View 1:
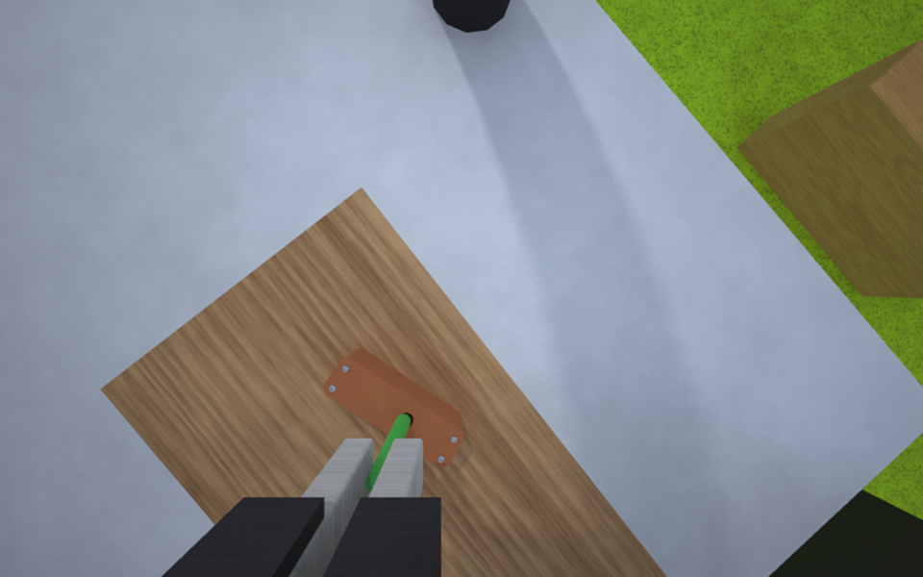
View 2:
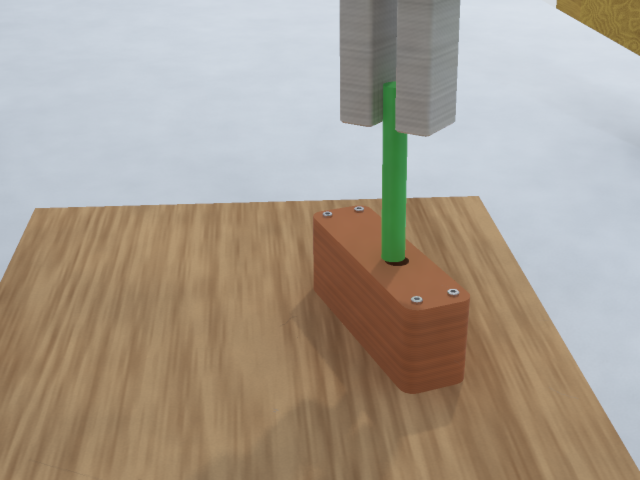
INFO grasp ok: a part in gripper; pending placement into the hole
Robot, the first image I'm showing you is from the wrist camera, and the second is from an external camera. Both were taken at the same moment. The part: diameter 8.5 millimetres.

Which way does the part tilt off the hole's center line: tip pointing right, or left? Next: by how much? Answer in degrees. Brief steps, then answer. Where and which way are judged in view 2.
Tip at [393, 257]
50 mm back along its center line: [395, 122]
If it were straight, that would be at [398, 123]
The difference has a component of 3.0 px left
At about 2.97 px/mm, that's 3.0 / 2.97 = 1.0 mm
Its rear end leans asin(1.0 / 50) = 1° that way, so its tip points right
So: 1° right

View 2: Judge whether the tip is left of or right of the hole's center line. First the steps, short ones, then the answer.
Tip at [393, 257], hole at [396, 260]
Gap along the axis ≈ 1.0 mm
Pushed straight in, it lands at [393, 259]
Its miss has a component of 3.9 px left
Scale that way ≈ 2.8 px/mm
Offset = 3.9 / 2.8 = 1.4 mm
So: left

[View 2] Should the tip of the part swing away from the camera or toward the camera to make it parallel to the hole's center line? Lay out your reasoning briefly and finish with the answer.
If it were straight, the part would be seen about 64° from end-on
It's seen about 66° from end-on
Its rear end leans 66 - 64 = 2° away from the camera, so its tip points toward the camera
So: away
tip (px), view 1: [403, 421]
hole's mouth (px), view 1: [406, 420]
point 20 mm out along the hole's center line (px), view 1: [401, 435]
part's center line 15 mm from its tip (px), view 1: [398, 431]
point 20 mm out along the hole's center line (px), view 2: [398, 209]
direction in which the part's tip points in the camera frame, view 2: [0.01, 0.92, 0.39]
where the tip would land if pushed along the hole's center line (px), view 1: [403, 420]

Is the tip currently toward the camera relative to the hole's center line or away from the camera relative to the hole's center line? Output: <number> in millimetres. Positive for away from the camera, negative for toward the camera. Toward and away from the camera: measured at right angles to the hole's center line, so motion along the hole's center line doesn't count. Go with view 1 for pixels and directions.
+0.6
